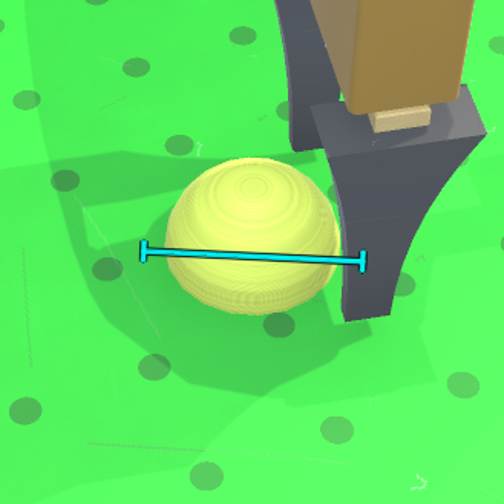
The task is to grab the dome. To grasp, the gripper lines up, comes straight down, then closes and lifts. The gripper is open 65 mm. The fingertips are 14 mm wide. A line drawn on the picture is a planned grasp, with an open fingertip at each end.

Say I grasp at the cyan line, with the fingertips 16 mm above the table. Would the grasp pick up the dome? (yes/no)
no
